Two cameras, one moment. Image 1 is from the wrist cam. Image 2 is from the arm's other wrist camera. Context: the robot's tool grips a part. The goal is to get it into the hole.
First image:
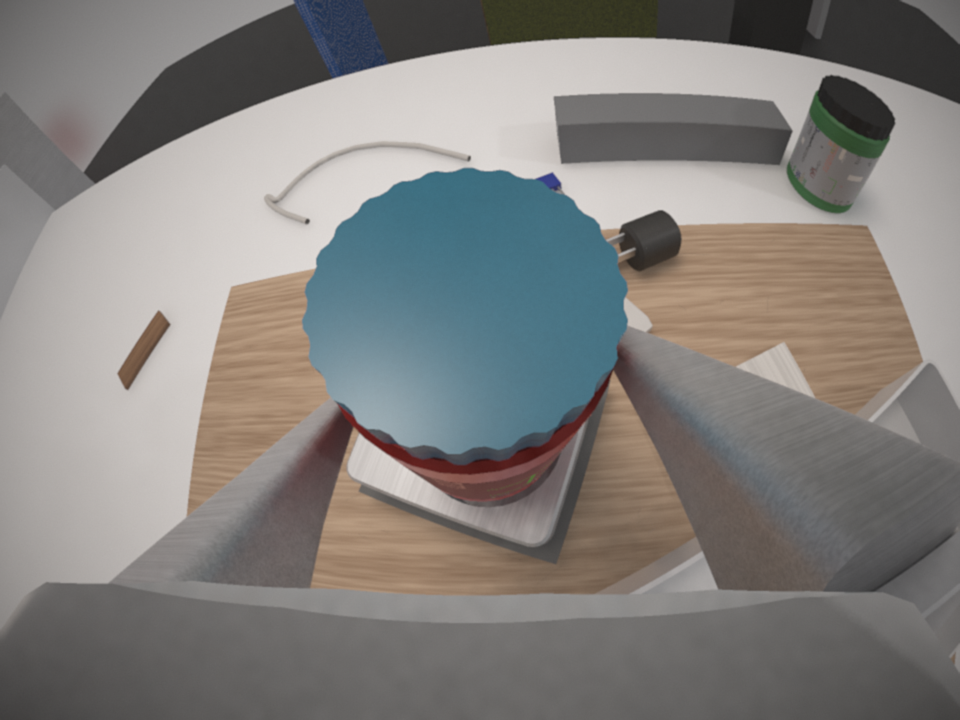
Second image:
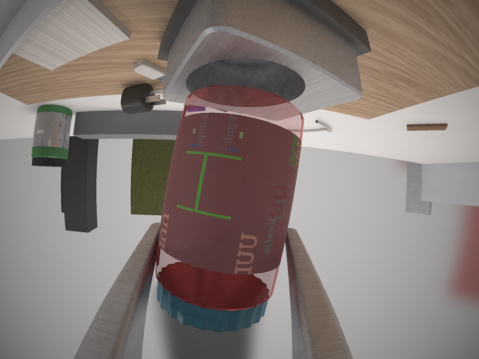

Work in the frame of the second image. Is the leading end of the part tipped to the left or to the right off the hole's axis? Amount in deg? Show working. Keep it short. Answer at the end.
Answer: Leading end at (244, 111)
50 mm back along its center line: (227, 204)
If it were straight, that would be at (242, 205)
The difference has a component of 14.1 px to the left
At about 1.94 px/mm, that's 14.1 / 1.94 = 7.3 mm
Its rear end leans asin(7.3 / 50) = 8° that way, so its leading end points to the right
Answer: Right, 8°

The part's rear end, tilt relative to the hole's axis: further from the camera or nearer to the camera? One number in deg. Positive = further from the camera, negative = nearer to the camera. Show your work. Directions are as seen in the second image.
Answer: If it were straight, the part would be seen about 72° from end-on
It's seen about 69° from end-on
Its rear end leans 72 - 69 = 3° nearer to the camera, so its leading end points further from the camera
Answer: -3
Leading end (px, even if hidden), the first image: (481, 422)
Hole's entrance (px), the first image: (488, 431)
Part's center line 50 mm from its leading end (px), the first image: (475, 382)
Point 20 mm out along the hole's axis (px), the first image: (479, 419)
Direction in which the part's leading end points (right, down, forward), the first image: [0.04, 0.37, 0.93]
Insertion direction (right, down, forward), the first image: [0.19, 0.39, 0.90]
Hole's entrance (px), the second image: (245, 88)
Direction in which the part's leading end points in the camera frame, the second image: [0.18, -0.98, 0.05]
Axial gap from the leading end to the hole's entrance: 13.6 mm
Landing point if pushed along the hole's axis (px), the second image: (245, 88)
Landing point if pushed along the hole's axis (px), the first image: (487, 430)
